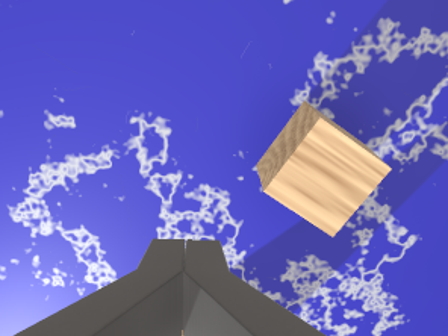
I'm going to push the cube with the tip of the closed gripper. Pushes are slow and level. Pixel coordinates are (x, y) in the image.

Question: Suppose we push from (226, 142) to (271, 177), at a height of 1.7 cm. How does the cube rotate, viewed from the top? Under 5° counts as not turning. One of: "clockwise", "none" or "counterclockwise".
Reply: counterclockwise
